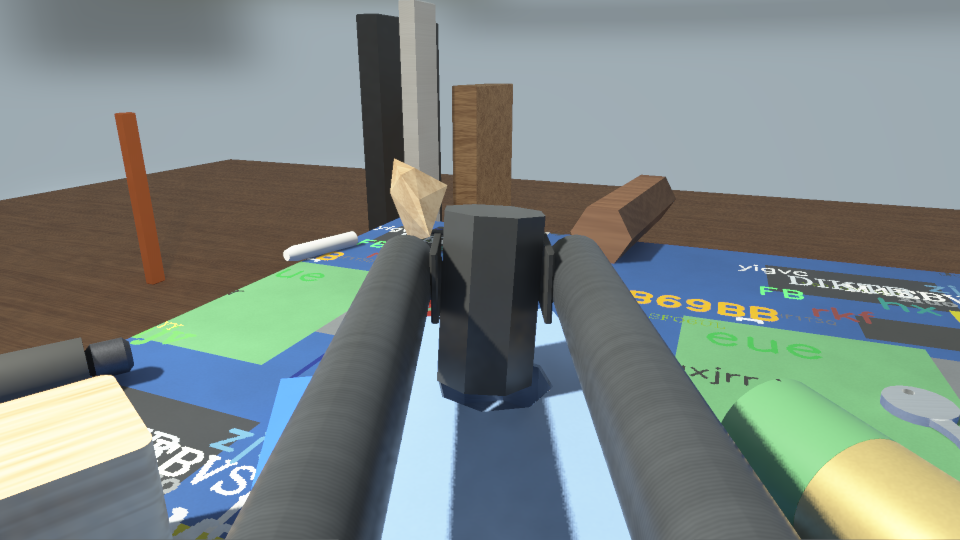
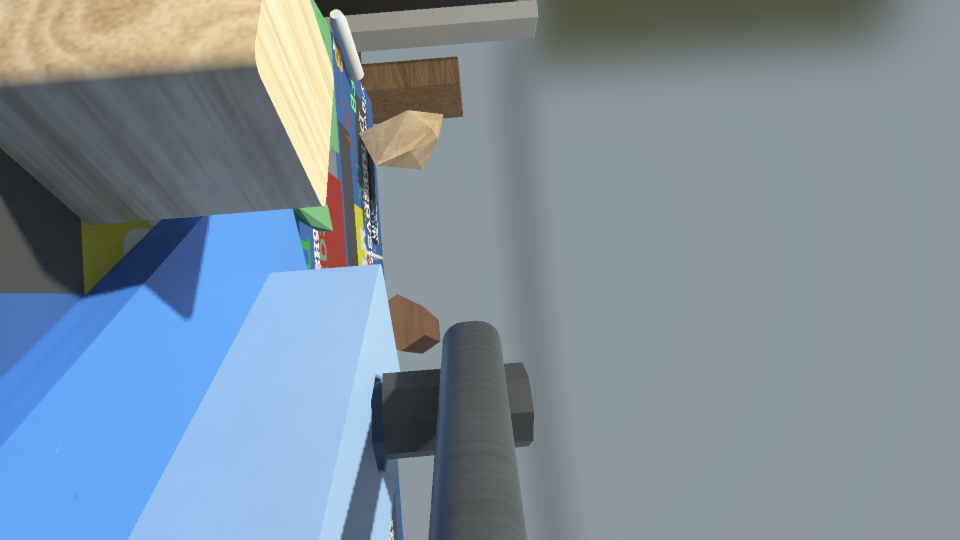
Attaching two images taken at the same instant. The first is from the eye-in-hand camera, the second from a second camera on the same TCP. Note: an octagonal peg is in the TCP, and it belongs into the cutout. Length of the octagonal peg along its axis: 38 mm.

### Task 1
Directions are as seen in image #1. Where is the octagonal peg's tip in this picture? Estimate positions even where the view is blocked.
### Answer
[483, 375]

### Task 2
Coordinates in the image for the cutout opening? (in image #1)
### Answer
[493, 380]

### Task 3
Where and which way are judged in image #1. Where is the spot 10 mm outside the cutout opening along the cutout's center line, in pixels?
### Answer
[494, 340]

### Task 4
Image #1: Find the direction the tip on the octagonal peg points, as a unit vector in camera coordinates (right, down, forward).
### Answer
[-0.06, 0.97, 0.22]

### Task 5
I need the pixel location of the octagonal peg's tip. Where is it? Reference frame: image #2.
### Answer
[385, 416]

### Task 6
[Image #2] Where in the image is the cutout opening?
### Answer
[380, 423]

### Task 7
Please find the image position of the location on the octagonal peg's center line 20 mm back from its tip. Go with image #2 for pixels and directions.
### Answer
[460, 409]

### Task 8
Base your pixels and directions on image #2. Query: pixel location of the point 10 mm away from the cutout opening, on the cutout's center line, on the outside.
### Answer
[418, 420]

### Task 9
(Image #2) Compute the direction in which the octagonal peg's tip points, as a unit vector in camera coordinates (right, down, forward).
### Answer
[-0.99, 0.06, -0.11]

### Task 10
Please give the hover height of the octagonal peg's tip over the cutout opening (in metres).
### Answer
0.0015

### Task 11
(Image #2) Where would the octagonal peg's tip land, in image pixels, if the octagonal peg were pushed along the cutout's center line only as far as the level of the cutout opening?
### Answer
[379, 416]

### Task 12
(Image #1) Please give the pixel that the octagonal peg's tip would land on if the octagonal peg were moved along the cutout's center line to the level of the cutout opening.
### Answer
[483, 381]

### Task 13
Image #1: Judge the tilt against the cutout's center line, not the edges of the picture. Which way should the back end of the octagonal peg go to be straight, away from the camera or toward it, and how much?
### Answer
Toward the camera, 6 degrees.

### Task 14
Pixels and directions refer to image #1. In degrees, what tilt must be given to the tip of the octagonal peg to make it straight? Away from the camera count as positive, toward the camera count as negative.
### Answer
+6°

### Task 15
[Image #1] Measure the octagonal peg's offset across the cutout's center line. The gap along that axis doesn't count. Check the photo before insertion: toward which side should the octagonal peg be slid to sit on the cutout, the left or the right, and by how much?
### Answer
The right, 2.3 mm

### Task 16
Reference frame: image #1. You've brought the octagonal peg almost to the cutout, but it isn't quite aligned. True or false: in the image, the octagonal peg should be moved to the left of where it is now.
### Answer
False

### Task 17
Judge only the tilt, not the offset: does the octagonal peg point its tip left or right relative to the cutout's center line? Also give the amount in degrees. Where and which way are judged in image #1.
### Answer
3 deg left

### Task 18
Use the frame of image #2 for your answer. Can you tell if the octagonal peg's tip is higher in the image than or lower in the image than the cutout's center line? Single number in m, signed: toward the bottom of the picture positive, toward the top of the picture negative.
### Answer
-0.0017

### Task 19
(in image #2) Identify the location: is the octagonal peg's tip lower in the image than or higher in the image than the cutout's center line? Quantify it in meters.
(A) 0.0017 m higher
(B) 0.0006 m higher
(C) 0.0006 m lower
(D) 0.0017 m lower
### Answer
A
